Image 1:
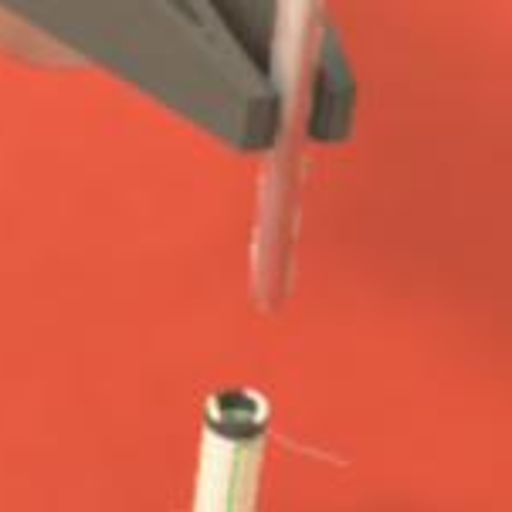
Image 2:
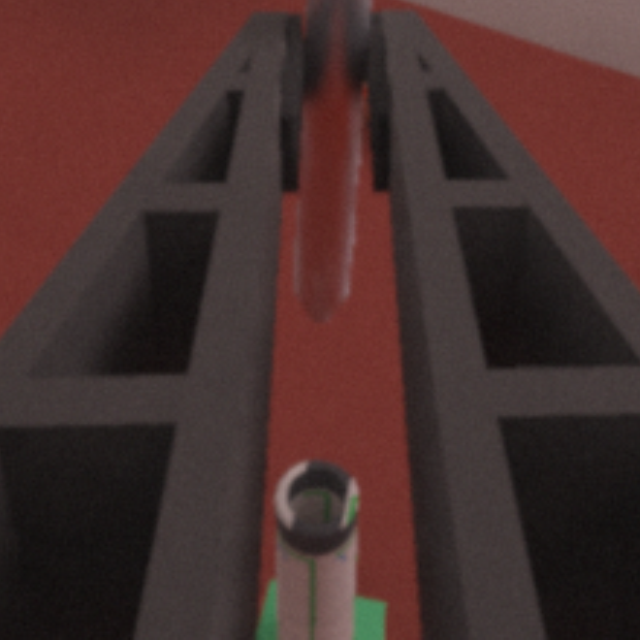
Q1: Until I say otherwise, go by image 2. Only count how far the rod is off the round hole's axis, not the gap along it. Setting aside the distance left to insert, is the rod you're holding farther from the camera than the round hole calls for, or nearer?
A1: Farther
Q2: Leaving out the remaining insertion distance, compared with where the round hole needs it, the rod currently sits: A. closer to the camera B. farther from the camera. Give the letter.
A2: B
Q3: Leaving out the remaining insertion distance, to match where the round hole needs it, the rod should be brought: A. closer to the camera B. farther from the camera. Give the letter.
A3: A
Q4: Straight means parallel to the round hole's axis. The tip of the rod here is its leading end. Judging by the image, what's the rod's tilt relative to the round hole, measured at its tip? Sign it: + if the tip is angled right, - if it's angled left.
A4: -2°
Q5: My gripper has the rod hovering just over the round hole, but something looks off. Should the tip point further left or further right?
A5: Further right.
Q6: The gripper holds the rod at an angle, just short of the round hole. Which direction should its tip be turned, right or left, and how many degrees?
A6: Right, 2 degrees
